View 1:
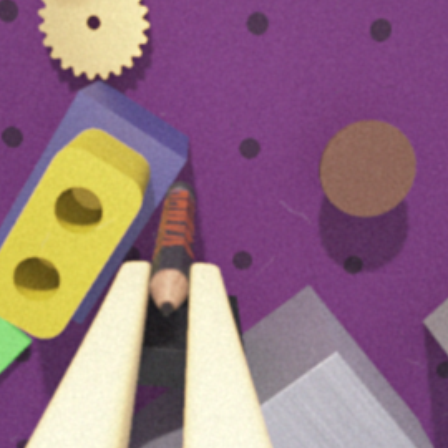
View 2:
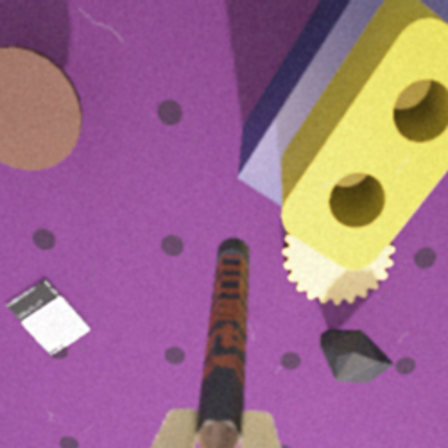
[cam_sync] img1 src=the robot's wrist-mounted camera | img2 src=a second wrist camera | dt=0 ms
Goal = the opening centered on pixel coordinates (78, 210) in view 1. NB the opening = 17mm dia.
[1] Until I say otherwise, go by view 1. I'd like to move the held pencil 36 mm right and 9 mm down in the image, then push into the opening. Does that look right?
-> Not yet. That move goes the wrong way. Shift the held pencil 36 mm left and 9 mm down in the image. Then guide it straight in.
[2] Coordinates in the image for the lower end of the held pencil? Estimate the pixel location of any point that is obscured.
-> [180, 195]
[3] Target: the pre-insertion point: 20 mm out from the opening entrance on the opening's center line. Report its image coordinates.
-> [68, 225]
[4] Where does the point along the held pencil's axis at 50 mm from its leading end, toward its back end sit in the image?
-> [175, 237]
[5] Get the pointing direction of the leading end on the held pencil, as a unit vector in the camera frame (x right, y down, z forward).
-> [-0.02, -0.33, 0.94]
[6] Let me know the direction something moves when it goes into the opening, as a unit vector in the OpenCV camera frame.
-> [-0.02, -0.33, 0.94]
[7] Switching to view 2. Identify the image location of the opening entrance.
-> [357, 200]
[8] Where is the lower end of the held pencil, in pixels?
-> [233, 251]
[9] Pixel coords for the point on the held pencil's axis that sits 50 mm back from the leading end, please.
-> [226, 338]
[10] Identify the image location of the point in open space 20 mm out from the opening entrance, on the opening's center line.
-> [364, 226]
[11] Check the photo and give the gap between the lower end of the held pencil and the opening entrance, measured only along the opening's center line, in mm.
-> 16 mm
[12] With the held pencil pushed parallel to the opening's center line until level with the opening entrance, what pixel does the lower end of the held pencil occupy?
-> [235, 229]
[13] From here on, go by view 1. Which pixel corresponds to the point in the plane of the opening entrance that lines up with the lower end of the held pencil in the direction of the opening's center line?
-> [181, 184]
